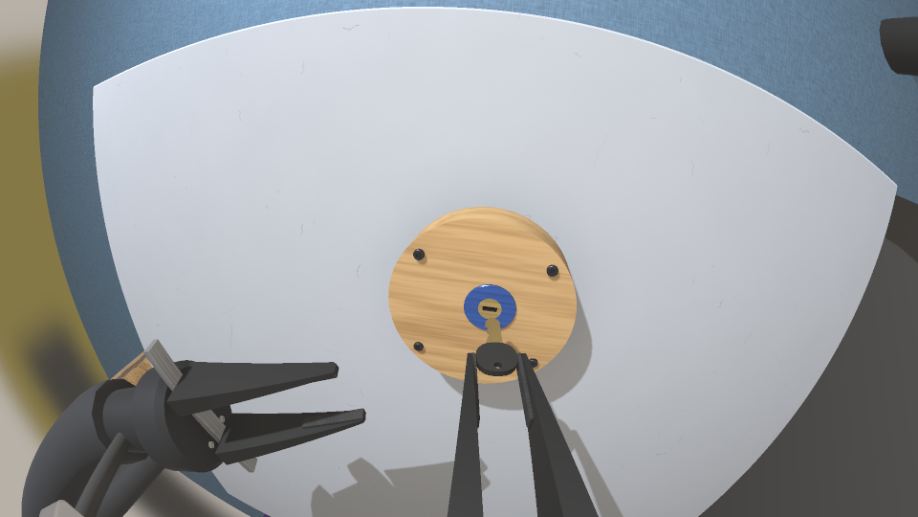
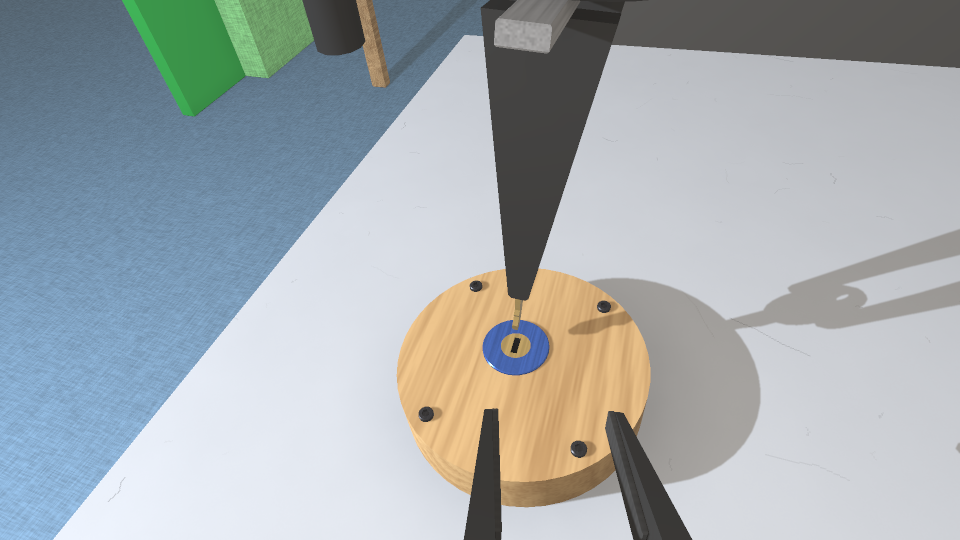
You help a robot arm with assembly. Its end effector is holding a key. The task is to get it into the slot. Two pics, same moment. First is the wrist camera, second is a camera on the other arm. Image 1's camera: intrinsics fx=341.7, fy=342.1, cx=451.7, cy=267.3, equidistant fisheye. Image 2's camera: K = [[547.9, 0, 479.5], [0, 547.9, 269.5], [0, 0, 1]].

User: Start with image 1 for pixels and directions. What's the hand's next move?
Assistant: Swing the key's rear end 11° left and 5° toward the camera, pivoting on its tip. Move the key 2 mm left. Then slide it straight in.
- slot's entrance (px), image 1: (489,309)
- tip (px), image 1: (491,319)
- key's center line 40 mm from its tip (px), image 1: (498,370)
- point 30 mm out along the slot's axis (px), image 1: (484,338)
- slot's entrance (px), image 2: (515,345)
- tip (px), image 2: (515,327)
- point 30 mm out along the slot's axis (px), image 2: (513,304)
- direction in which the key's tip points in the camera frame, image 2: [-0.05, 0.79, 0.61]
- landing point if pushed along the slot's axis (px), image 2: (516,342)
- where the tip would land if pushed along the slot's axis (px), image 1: (492,309)
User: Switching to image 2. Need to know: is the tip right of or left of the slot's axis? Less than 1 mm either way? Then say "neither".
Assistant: neither
